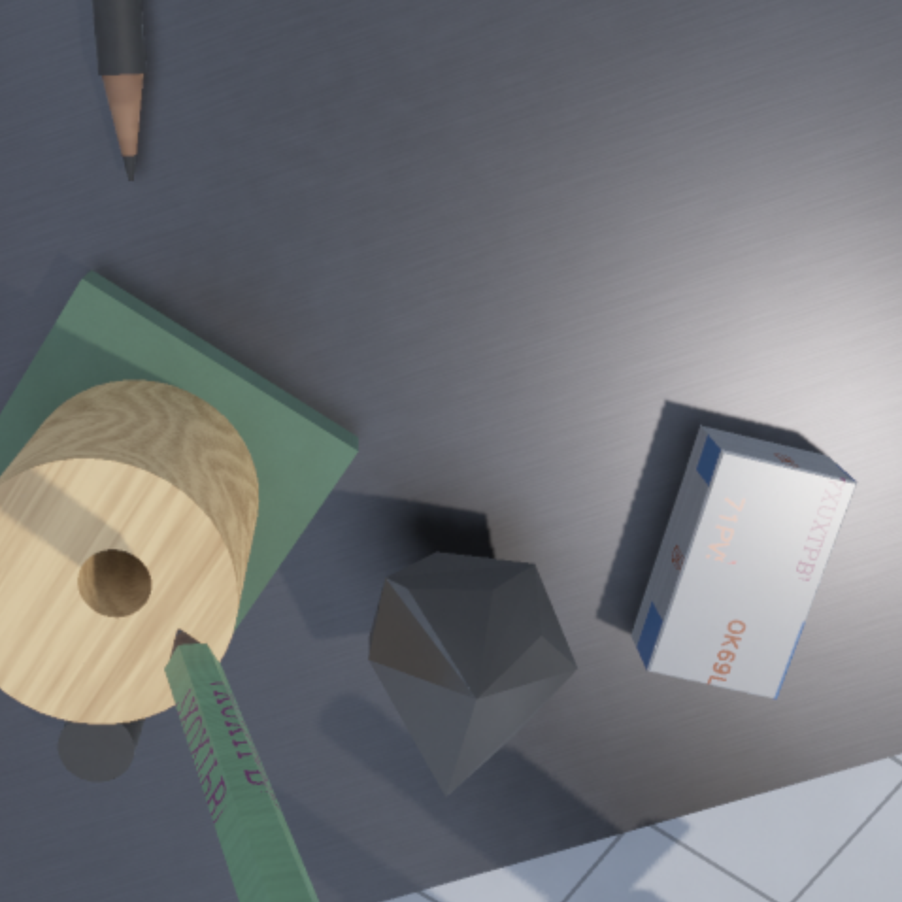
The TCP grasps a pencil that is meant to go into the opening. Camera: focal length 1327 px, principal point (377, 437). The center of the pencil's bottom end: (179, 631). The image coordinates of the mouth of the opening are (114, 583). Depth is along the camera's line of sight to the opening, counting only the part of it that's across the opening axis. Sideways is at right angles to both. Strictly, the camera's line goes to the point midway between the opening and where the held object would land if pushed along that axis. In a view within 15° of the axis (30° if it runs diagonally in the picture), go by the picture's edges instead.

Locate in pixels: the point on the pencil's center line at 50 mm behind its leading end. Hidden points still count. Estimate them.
(232, 774)

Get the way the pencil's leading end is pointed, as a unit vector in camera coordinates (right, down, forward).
[-0.29, -0.29, 0.91]

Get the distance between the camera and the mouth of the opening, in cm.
26.1 cm

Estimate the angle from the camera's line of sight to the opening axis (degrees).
25°

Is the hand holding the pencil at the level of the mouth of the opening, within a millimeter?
No

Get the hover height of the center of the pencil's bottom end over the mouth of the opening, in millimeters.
14.3 mm

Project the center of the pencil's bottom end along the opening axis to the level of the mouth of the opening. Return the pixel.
(188, 599)

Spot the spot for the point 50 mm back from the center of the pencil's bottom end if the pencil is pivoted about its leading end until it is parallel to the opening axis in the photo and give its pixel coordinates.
(135, 779)

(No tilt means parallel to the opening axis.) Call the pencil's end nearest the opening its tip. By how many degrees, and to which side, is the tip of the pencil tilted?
15° to the left

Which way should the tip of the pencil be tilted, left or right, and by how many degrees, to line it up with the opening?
Right, 15 degrees
